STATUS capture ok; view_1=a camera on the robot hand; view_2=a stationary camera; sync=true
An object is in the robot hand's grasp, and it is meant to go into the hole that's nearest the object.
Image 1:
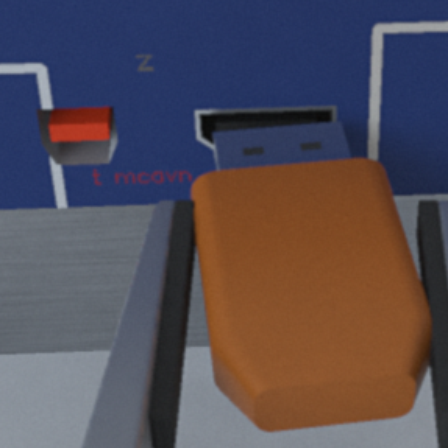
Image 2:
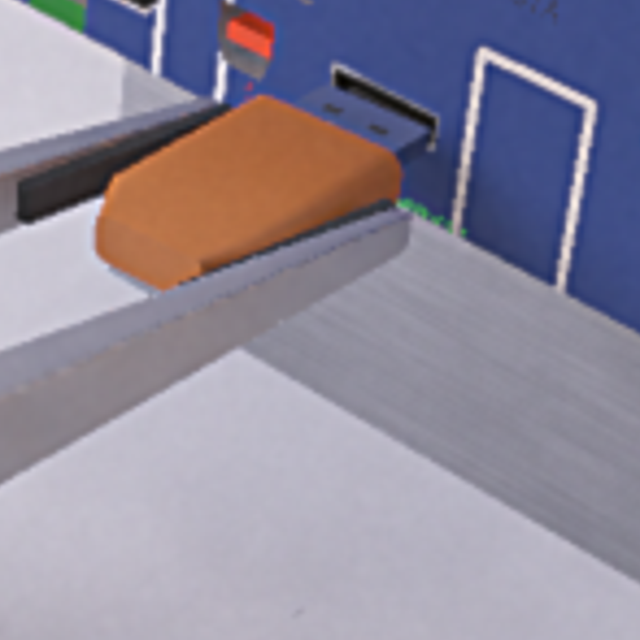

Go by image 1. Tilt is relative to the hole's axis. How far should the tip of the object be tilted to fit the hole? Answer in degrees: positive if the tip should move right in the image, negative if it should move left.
+5°
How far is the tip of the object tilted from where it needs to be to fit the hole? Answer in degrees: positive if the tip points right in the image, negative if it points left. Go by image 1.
-5°
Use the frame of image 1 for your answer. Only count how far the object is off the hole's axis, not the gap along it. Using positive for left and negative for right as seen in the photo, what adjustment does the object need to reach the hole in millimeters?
+1.1 mm
